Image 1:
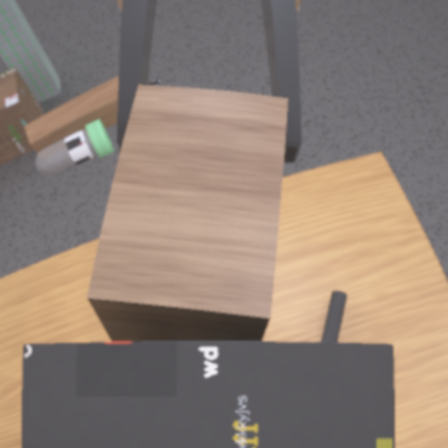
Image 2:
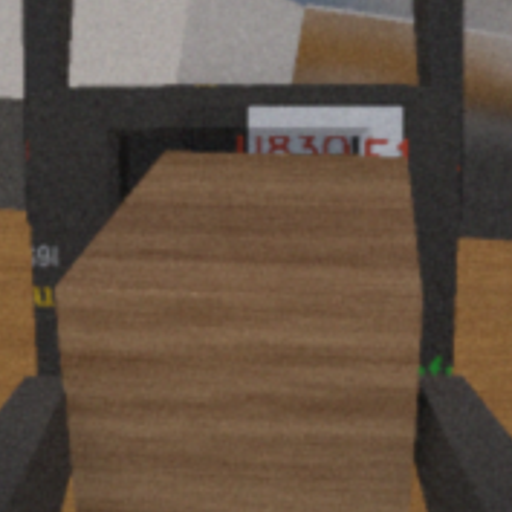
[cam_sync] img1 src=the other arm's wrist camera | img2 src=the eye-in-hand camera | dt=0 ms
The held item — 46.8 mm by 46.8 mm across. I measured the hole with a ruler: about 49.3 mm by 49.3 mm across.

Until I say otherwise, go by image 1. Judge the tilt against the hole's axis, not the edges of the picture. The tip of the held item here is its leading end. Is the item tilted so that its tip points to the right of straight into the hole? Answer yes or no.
no
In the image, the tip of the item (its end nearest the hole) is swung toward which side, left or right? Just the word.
left
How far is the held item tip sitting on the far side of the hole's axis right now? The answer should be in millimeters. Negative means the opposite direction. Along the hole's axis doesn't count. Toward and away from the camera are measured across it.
+1
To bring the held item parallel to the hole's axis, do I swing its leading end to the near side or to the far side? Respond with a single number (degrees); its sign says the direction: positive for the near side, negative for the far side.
-9
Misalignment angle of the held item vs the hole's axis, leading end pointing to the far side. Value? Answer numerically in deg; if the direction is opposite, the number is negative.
-9
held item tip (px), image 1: (181, 335)
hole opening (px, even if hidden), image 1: (211, 358)
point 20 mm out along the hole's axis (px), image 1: (211, 290)
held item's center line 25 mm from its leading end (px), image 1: (192, 259)
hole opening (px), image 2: (240, 257)
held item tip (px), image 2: (284, 268)
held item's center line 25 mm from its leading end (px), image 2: (272, 316)
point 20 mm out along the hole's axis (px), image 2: (239, 277)
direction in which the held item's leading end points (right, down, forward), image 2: [0.13, -0.31, 0.94]
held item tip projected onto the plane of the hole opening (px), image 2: (283, 262)
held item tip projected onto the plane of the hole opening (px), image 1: (180, 358)
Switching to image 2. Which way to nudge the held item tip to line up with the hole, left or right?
left
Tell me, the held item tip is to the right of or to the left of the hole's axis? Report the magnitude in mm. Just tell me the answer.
right, 9 mm
